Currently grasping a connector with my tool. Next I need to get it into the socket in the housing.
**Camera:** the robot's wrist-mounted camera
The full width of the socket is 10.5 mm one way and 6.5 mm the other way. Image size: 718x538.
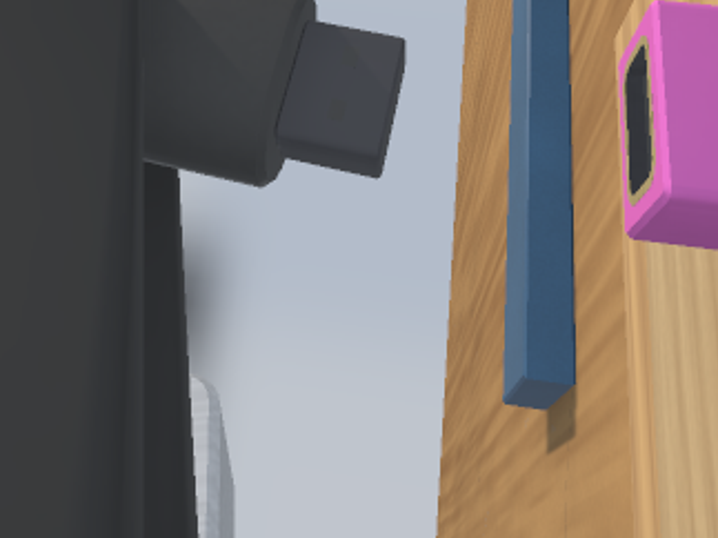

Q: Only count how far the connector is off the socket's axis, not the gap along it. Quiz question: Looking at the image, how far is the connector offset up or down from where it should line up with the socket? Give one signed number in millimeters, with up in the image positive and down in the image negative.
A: -1.2 mm

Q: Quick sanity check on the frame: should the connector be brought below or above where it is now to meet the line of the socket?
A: Above

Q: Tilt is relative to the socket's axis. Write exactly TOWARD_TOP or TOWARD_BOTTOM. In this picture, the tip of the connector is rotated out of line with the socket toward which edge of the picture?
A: TOWARD_BOTTOM

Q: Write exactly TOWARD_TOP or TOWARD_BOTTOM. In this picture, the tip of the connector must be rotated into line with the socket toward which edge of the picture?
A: TOWARD_TOP

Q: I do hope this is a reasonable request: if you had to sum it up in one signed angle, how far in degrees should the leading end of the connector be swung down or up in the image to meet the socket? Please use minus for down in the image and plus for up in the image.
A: +5.2°

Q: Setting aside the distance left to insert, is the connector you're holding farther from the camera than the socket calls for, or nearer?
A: Nearer

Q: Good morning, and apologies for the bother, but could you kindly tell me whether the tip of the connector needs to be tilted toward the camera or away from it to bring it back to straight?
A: Away

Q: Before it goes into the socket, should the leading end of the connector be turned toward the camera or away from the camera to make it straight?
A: away

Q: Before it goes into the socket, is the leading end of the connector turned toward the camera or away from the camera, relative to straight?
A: toward
